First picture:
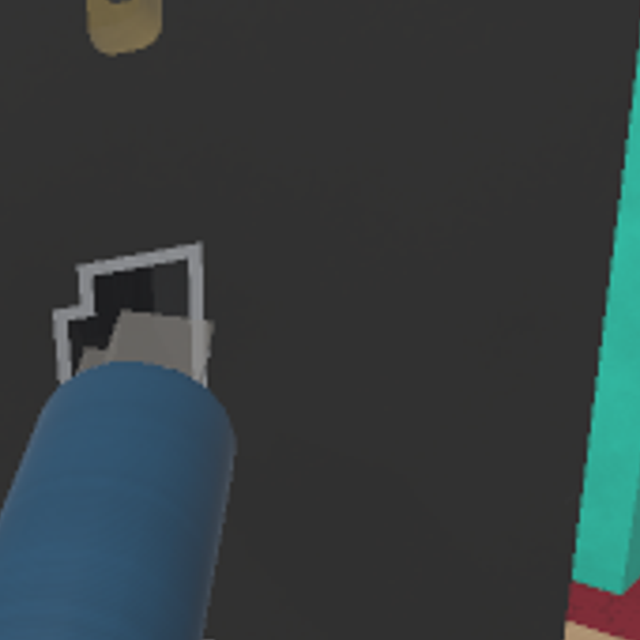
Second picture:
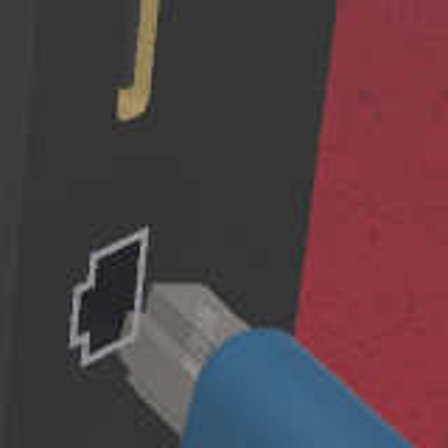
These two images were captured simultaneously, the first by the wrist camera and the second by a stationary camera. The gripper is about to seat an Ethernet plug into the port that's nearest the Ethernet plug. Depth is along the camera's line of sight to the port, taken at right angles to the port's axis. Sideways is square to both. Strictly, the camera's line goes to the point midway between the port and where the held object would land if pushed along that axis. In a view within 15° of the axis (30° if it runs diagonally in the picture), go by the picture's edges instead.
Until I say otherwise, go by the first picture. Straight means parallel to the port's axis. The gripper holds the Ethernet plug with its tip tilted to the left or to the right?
The tip is tilted to the right.
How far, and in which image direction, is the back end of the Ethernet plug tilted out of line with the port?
16.9° to the left
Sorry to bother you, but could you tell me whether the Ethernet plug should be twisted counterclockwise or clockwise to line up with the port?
Counterclockwise
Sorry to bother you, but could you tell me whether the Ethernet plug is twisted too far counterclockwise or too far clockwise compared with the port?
Clockwise
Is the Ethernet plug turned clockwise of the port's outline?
Yes.
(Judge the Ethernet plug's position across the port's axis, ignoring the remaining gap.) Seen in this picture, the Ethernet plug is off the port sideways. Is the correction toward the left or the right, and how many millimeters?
Toward the right, 0.7 mm
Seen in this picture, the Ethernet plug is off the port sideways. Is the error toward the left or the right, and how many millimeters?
Toward the left, 0.7 mm
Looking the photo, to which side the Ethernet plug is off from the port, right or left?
Left
